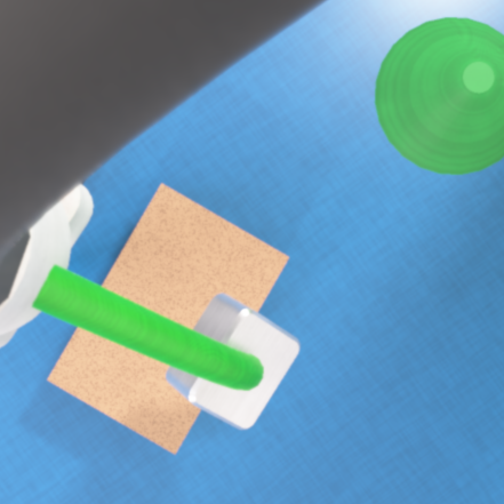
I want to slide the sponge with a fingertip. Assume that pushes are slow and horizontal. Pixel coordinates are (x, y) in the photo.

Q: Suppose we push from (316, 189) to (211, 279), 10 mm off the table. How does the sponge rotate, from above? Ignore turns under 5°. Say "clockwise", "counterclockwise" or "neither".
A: neither
